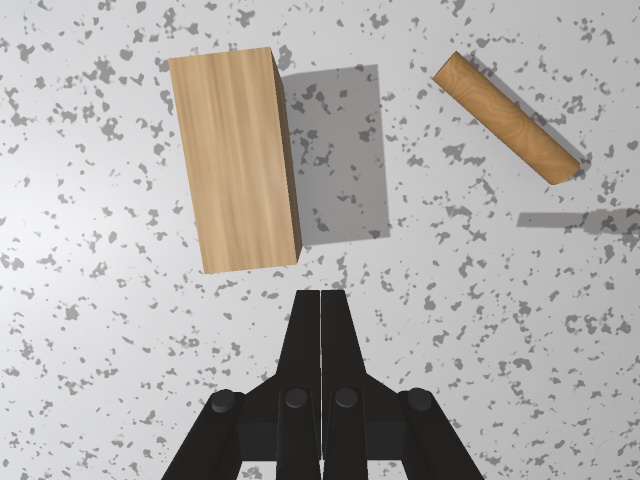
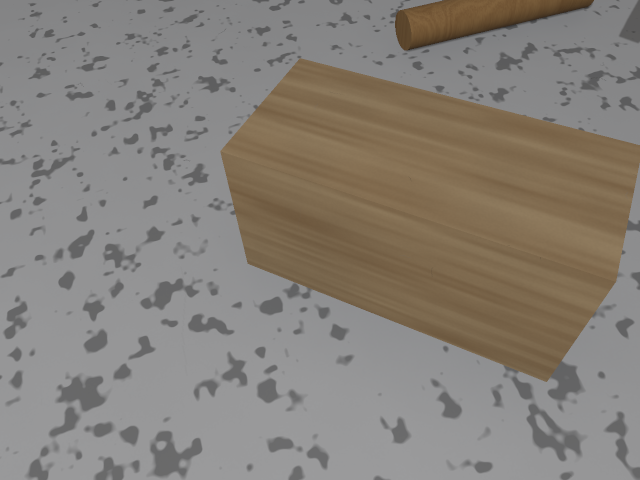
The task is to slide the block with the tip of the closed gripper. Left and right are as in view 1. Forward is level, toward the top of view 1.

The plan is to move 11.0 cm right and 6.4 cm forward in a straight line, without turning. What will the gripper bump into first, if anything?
Nothing
